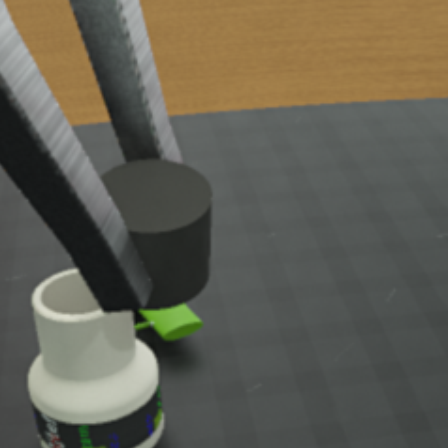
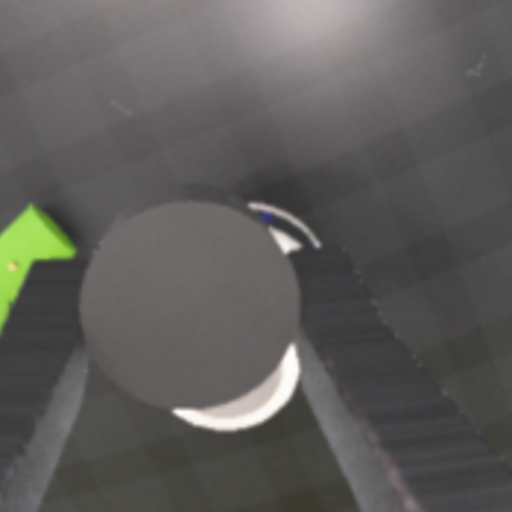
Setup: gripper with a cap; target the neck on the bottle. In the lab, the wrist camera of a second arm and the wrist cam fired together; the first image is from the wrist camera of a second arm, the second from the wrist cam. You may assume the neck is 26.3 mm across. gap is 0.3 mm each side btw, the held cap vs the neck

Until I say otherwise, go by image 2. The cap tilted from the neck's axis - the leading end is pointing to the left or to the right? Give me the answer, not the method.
Left
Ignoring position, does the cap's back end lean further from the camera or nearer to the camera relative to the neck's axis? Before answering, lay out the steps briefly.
Leading end at (188,272)
20 mm back along its center line: (189,300)
If it were straight, that would be at (167,315)
The difference has a component of 20.7 px nearer to the camera
At about 6.48 px/mm, that's 20.7 / 6.48 = 3.2 mm
Its back end leans asin(3.2 / 20) = 9° that way, so its leading end points further from the camera
Final answer: Nearer
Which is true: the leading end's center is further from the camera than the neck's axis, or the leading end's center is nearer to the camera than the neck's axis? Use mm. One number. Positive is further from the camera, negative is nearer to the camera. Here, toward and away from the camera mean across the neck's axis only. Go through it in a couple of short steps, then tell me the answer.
Image 2: leading end at (188,272), neck at (222,365)
Image 1: leading end at (152,271), neck at (80,292)
Let g be the gap along the axis, d the offset away from image 2's camera, and s the offset to the right in image 2
s ≈ -10.8 mm
In image 2 it looks -13.4 mm out along the axis: 0.43 g + 0.9 d + 0.07 s = -13.4
In image 1 it looks 2.5 mm out along the axis: 0.85 g + 0.37 d - 0.36 s = 2.5
Solving: g = 5.7 mm, d = -16.8 mm
Final answer: -16.8
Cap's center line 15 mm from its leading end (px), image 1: (151,226)
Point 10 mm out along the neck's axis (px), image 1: (75,259)
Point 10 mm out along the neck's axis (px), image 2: (215,390)
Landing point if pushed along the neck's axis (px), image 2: (193,262)
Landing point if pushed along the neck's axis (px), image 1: (154,289)
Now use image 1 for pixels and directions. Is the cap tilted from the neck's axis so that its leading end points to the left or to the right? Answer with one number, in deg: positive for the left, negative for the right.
2
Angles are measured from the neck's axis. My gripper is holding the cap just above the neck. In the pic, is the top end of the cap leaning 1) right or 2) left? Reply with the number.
1
